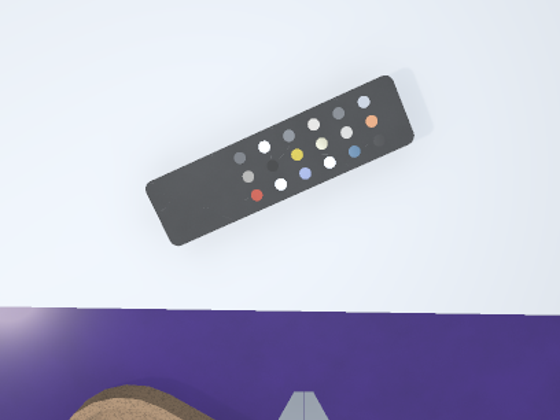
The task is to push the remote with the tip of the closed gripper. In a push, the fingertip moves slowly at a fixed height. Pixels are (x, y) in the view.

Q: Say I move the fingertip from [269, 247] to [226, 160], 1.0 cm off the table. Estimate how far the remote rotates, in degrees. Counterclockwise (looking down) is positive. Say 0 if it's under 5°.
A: -25
